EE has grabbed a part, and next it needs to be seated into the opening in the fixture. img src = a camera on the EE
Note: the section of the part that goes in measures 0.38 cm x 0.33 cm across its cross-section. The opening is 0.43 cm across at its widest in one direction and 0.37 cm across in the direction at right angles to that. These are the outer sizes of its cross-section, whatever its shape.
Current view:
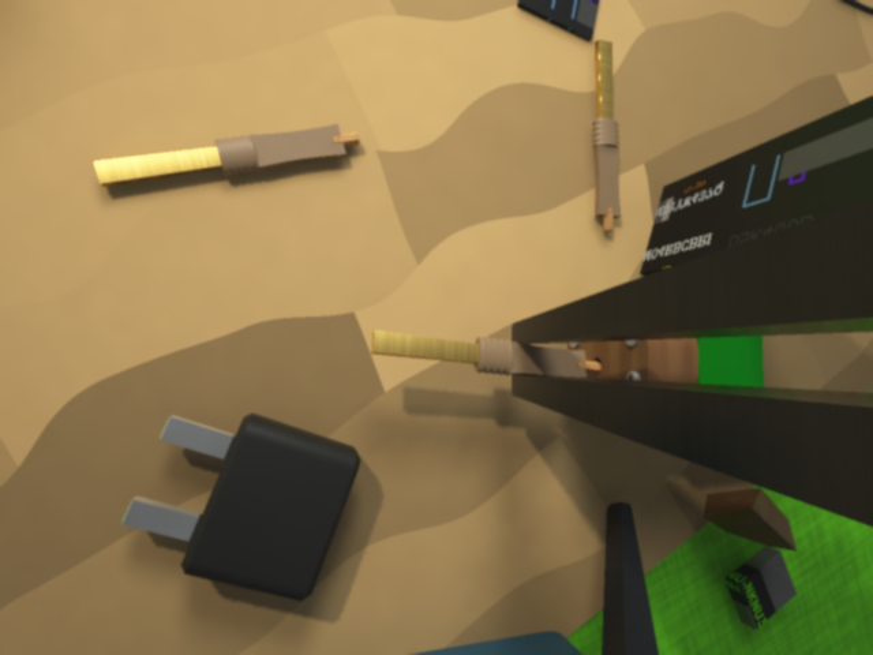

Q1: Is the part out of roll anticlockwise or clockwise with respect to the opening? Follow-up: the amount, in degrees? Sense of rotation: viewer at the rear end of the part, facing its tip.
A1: Hard to tell from this view: probably between 28 degrees clockwise and 15 degrees anticlockwise. A closer look or another angle would help.

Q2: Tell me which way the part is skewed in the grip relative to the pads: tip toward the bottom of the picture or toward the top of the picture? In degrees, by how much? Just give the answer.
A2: down, 5 degrees

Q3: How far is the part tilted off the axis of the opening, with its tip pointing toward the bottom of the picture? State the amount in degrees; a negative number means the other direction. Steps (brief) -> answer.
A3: Tip at (597, 368)
50 mm back along its center line: (451, 351)
If it were straight, that would be at (450, 367)
The difference has a component of 16.5 px toward the top of the picture
At about 3.49 px/mm, that's 16.5 / 3.49 = 4.7 mm
Its rear end leans asin(4.7 / 50) = 5° that way, so its tip points toward the bottom of the picture
Answer: 5

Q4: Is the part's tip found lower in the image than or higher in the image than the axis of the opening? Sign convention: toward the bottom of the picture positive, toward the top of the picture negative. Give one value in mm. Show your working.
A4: Tip at (597, 368), opening at (597, 364)
Gap along the axis ≈ 0.3 mm
Pushed straight in, it lands at (598, 368)
Its miss has a component of 4.0 px toward the bottom of the picture
Scale that way ≈ 3.14 px/mm
Offset = 4.0 / 3.14 = 1.3 mm
Answer: 1.3

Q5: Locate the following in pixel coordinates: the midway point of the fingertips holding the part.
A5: (517, 359)

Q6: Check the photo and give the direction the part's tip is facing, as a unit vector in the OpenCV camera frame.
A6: [0.94, 0.12, 0.31]
